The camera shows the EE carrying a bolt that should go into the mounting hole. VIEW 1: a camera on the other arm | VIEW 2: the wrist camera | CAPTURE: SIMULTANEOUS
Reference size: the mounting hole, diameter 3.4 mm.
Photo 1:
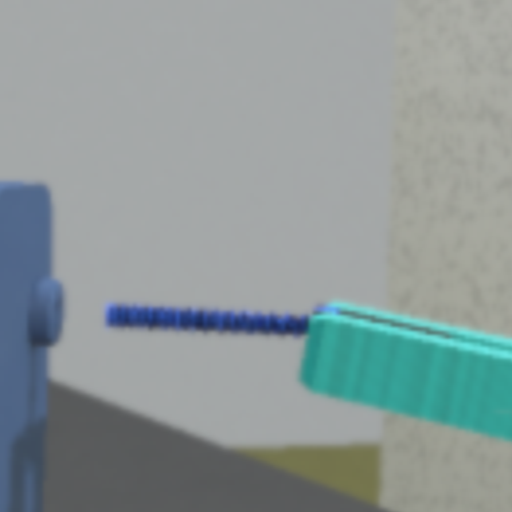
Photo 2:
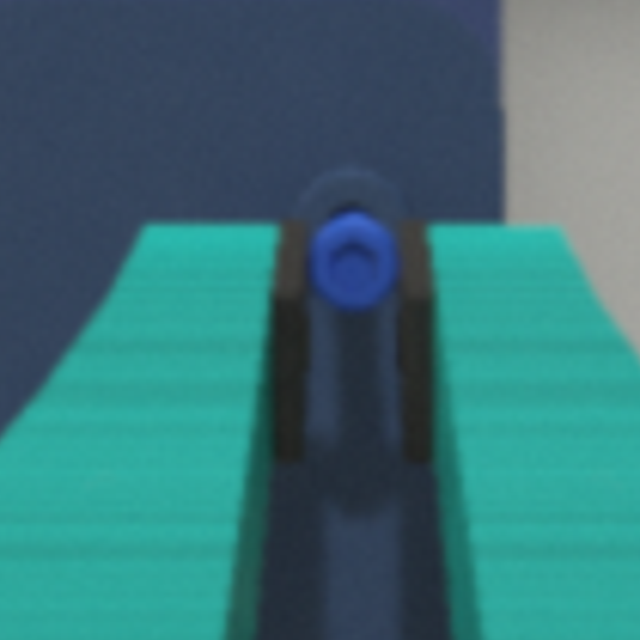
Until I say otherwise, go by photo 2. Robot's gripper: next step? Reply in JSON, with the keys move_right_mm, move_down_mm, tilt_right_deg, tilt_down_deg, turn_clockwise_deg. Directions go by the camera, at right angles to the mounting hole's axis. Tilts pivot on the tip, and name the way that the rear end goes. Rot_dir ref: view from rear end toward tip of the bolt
{"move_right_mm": -0.2, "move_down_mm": 0.0, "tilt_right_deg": 0, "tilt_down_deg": 0, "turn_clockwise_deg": 0}
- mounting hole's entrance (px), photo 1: (58, 312)
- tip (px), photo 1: (107, 315)
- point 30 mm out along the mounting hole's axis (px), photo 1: (315, 326)
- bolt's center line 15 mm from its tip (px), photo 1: (235, 322)
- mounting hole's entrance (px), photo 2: (351, 231)
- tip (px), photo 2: (353, 236)
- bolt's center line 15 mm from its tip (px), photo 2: (353, 251)
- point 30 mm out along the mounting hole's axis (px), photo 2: (350, 261)
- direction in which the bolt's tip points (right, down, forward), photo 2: [0.00, 0.07, 1.00]
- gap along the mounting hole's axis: 5.8 mm
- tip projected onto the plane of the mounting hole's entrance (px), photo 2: (353, 231)
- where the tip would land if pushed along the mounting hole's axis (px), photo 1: (58, 312)
